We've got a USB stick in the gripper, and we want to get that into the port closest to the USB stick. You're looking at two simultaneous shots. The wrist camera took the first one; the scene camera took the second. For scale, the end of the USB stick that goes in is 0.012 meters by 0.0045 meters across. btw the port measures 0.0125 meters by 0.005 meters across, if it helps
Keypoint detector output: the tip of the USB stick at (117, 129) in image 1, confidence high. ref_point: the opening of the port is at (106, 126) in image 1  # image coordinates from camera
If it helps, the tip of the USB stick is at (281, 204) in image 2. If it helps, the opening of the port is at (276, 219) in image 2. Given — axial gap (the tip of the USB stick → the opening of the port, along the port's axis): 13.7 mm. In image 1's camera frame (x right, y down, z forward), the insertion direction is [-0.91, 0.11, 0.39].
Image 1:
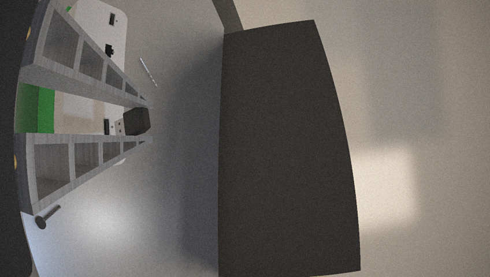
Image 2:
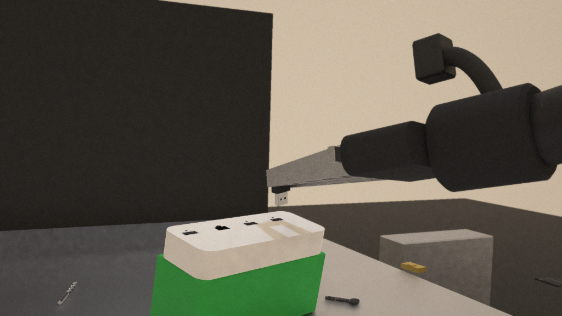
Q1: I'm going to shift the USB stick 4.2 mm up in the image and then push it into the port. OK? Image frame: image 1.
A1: Not yet. Swing the USB stick's rear end 5 degrees down in the image and 9 degrees towards the camera, pivoting on its leading end. Then make that move, and slide it straight in.
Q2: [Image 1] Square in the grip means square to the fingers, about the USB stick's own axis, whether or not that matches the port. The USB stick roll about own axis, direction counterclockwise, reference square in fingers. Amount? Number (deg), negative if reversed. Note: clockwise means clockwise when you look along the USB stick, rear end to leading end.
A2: -1
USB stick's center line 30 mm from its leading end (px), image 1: (146, 117)
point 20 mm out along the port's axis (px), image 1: (120, 122)
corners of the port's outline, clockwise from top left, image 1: (103, 118), (108, 119), (109, 135), (104, 135)
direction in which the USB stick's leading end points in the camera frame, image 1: [-0.94, 0.24, 0.26]
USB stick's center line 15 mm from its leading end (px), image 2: (280, 188)
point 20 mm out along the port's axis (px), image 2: (280, 198)
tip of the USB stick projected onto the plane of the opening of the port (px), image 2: (279, 218)
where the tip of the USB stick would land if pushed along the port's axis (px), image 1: (107, 132)
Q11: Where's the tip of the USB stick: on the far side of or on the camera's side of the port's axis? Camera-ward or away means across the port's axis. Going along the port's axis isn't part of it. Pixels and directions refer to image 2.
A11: far side
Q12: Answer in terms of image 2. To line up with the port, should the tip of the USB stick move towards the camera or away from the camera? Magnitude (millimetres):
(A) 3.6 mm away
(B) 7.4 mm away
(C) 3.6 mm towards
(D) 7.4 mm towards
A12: C
